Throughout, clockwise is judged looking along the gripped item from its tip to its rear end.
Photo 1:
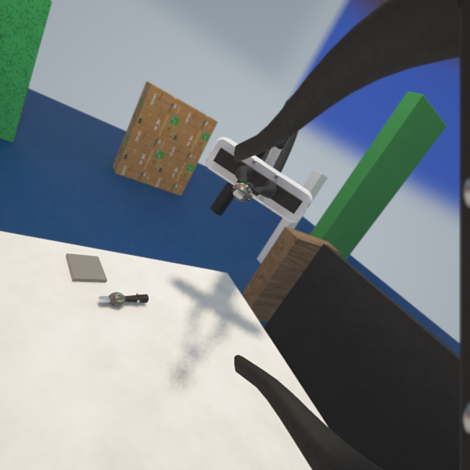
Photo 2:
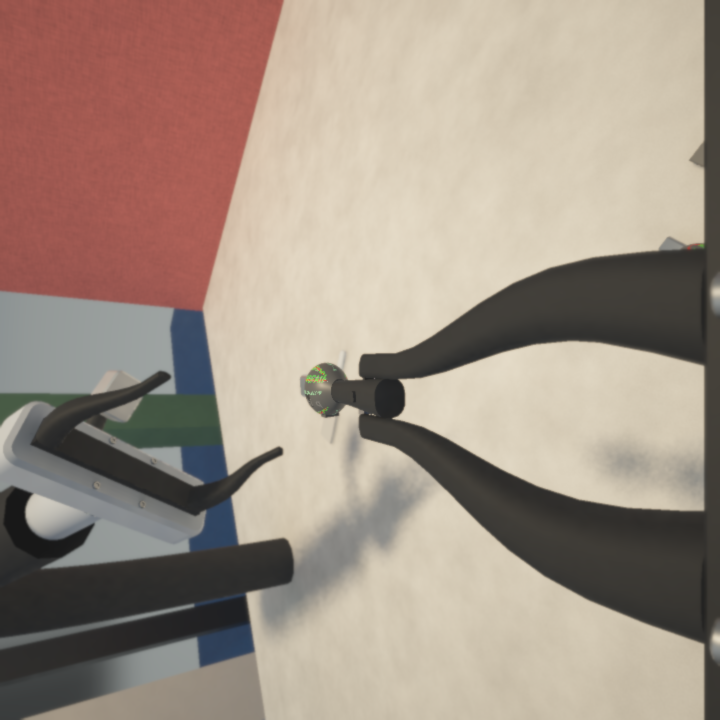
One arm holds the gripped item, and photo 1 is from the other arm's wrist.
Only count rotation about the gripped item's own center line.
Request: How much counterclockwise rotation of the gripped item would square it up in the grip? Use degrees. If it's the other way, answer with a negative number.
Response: 4
